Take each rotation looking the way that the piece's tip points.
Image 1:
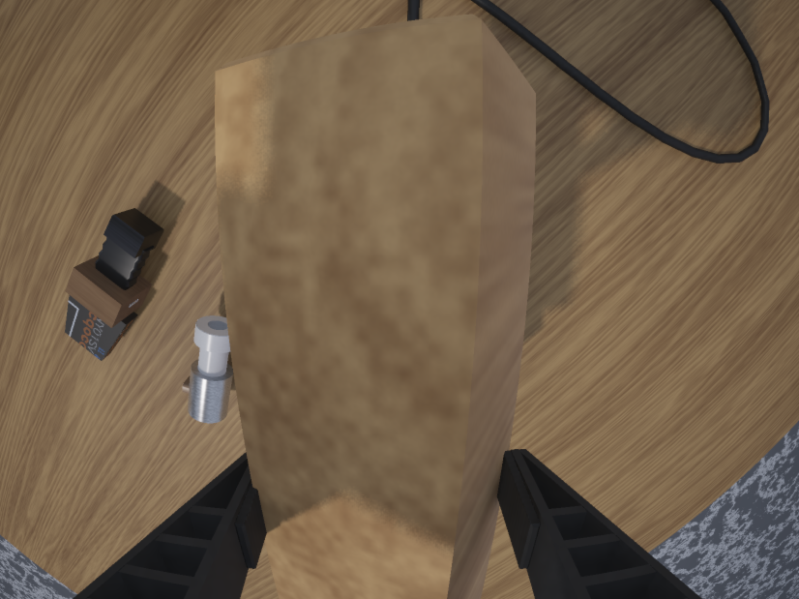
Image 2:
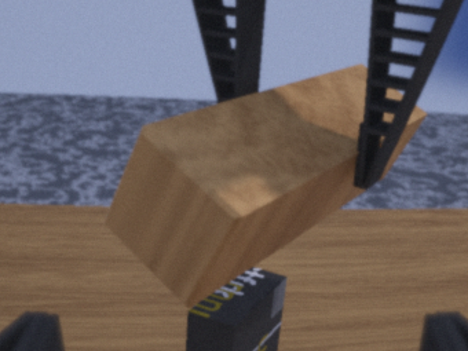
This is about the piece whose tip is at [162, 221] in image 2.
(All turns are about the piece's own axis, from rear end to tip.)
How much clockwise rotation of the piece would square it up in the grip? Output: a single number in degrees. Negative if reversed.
26
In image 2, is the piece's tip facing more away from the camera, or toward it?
toward
